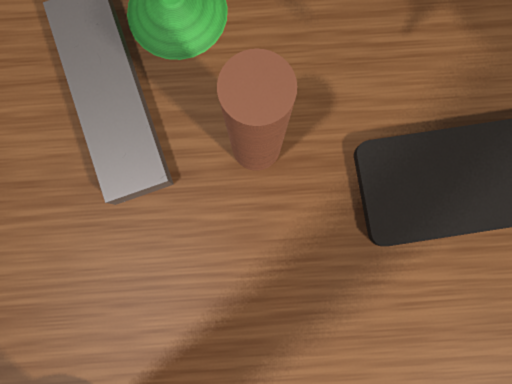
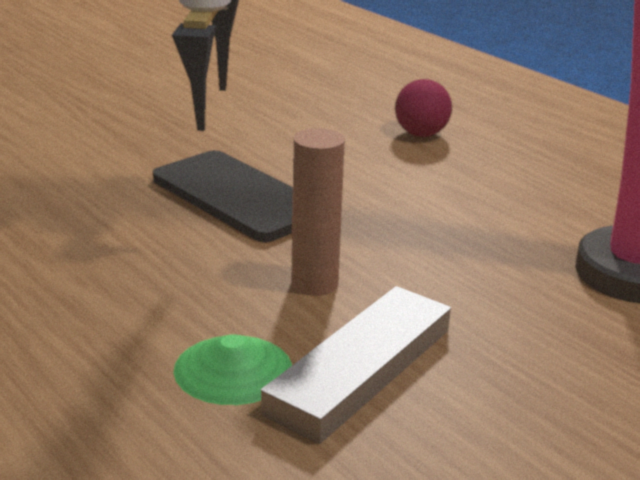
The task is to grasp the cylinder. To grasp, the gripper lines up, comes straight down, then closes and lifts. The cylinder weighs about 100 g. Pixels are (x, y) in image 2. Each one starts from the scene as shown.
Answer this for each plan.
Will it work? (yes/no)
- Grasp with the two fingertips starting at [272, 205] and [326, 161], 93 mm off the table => no
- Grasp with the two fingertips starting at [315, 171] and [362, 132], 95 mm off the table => no
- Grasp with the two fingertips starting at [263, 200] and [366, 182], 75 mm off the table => yes
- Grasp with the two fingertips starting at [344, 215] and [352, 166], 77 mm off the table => no
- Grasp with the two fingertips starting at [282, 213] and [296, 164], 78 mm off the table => no
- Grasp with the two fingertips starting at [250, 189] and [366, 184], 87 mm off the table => no
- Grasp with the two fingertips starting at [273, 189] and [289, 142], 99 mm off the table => no
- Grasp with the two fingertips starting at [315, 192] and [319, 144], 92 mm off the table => yes
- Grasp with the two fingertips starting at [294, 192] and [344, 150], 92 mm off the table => yes
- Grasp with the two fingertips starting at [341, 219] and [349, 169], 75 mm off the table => no
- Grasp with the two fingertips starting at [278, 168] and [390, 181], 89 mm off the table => yes
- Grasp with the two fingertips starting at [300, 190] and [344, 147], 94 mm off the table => yes
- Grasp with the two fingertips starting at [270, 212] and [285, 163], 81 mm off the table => no
